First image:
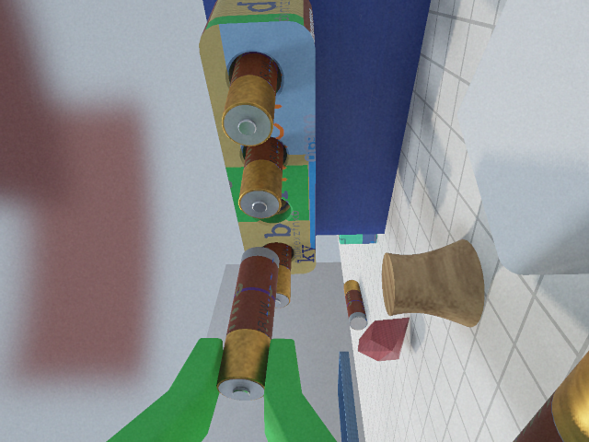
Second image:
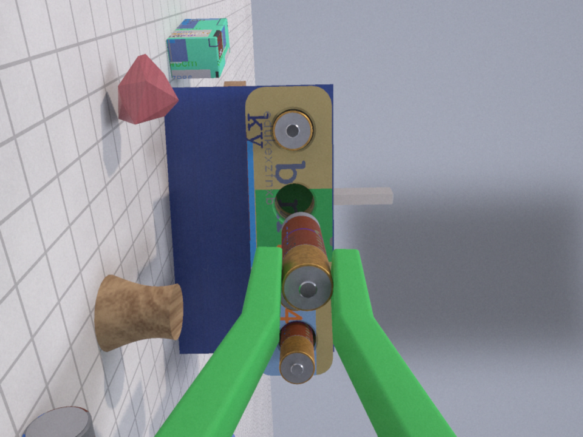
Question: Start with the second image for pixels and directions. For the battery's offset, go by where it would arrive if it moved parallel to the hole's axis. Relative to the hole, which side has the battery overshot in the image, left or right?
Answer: Right

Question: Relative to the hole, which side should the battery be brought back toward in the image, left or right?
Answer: Left

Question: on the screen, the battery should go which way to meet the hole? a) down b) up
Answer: b

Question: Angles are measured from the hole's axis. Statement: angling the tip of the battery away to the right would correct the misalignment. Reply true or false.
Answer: true

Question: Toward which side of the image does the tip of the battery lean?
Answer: Left

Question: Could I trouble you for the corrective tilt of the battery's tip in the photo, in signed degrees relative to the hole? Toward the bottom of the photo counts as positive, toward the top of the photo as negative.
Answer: +6°

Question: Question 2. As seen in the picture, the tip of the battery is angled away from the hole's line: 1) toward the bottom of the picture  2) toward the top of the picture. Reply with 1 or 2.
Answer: 2

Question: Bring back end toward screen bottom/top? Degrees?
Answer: Toward screen top, 6°
